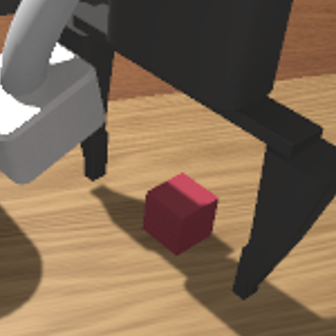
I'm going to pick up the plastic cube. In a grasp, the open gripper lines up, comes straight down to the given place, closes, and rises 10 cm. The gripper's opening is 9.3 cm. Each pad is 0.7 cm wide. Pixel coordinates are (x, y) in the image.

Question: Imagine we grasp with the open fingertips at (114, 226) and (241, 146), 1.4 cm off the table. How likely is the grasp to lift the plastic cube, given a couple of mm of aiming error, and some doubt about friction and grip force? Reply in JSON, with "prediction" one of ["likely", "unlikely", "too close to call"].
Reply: {"prediction": "too close to call"}
